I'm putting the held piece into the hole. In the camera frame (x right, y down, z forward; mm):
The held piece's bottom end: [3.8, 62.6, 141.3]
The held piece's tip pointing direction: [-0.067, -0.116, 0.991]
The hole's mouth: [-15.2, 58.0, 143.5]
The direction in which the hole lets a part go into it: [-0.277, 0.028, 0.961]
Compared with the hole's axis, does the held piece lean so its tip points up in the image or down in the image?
Up

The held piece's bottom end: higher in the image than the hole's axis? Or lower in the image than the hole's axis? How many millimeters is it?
Lower, 5 mm

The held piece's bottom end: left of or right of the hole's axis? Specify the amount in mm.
Right, 18 mm

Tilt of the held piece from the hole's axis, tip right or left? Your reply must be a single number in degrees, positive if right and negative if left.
12.1
